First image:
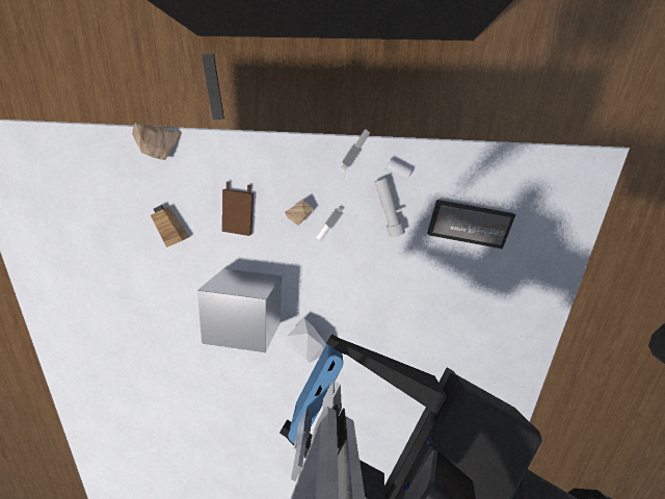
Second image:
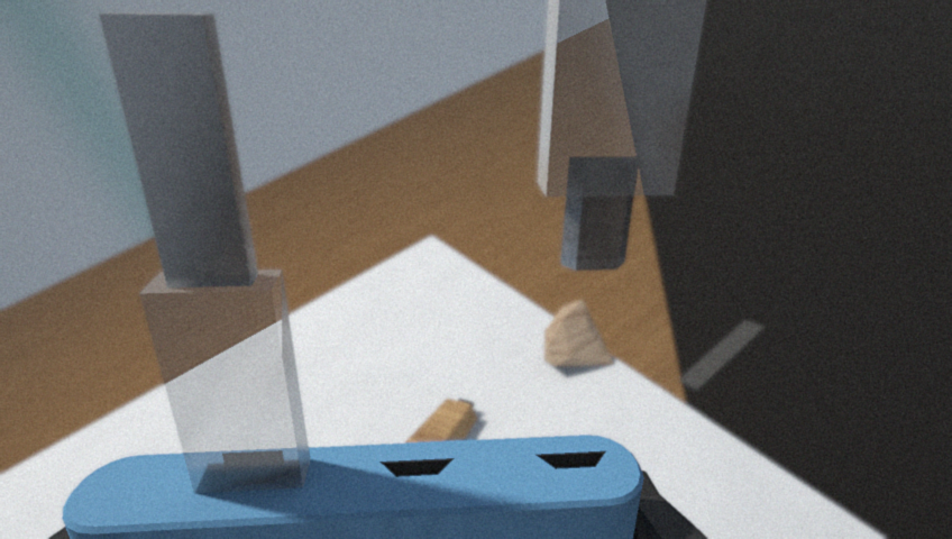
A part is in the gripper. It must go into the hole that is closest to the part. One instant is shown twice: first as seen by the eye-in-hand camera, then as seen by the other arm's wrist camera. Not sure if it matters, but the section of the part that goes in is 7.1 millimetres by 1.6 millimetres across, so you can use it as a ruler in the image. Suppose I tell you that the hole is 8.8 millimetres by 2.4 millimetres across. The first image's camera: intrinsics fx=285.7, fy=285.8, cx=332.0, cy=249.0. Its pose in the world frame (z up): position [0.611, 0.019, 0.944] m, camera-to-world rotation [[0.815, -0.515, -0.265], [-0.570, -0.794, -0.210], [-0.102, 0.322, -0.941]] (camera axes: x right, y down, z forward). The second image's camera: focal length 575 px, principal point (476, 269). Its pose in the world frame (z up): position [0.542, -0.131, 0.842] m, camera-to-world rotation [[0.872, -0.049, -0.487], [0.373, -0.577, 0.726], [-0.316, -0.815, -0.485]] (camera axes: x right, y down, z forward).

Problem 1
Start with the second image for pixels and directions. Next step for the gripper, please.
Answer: It's lined up and straight, so guide it straight in.

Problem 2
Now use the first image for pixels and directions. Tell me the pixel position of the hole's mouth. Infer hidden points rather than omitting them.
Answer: (331, 366)

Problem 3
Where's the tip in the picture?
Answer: (331, 384)

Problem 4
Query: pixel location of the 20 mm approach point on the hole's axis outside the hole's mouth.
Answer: (331, 379)

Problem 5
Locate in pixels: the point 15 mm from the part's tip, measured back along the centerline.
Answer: (331, 397)

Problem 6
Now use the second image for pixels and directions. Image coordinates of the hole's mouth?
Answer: (573, 460)

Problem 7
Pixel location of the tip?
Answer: (594, 267)

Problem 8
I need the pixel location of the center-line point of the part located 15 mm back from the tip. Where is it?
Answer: (610, 124)

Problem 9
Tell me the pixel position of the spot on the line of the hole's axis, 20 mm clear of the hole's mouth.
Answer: (588, 323)

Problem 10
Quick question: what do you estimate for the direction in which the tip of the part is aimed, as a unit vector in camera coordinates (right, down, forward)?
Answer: [-0.01, 0.90, 0.43]

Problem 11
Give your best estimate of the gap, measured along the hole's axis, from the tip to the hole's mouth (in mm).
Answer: 26.9

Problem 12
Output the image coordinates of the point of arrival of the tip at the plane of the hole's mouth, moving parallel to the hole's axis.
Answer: (573, 460)

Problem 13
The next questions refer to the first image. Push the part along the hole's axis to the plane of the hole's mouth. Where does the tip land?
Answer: (331, 366)
